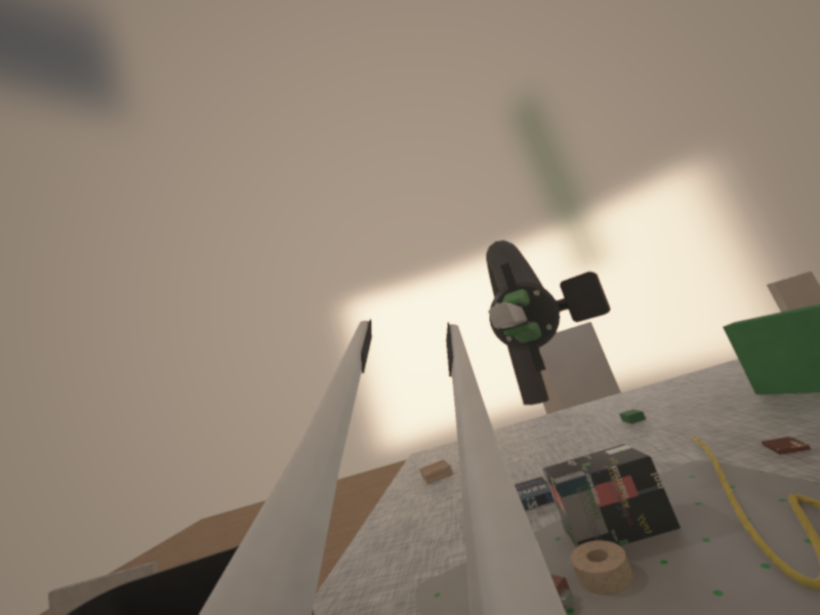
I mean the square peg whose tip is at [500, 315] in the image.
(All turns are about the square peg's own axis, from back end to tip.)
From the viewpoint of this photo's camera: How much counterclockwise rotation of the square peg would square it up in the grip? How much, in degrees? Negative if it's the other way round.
-4
